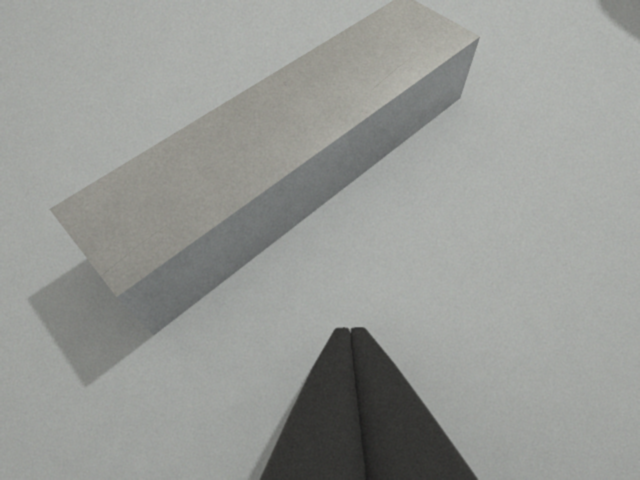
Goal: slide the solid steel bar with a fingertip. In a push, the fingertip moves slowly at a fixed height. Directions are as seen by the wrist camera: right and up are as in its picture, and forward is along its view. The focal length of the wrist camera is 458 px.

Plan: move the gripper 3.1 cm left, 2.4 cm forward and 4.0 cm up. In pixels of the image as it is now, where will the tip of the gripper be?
(243, 190)

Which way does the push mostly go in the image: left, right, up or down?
up

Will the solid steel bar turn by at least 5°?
Yes

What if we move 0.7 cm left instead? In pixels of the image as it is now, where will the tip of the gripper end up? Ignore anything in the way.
(323, 340)

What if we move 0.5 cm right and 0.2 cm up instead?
(368, 332)

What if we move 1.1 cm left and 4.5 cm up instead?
(306, 161)
